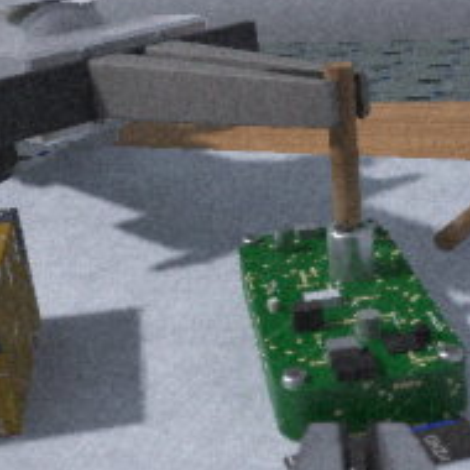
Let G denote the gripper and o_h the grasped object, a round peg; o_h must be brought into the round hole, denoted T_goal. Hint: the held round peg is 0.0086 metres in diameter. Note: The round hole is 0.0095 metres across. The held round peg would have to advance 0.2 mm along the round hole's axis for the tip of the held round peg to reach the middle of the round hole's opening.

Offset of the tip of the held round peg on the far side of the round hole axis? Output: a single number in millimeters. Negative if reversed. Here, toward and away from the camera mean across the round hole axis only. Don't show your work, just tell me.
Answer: 0
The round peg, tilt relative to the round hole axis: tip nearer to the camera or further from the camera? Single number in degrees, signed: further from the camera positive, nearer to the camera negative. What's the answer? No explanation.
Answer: 0
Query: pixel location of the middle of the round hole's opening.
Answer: (349, 226)
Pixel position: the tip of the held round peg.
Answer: (348, 226)
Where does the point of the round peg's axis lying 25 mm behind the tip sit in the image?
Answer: (343, 150)
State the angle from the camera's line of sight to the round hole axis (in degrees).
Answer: 68
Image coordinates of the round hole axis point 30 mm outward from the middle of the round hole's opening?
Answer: (343, 134)
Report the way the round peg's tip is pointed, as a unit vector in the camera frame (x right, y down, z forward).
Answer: [0.08, 0.90, 0.42]
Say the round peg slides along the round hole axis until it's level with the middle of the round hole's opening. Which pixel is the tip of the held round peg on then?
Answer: (348, 226)
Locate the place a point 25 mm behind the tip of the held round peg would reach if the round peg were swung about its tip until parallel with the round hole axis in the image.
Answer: (343, 150)
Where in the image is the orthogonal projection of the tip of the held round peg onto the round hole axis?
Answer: (349, 226)
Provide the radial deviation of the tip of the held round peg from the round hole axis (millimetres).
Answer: 0
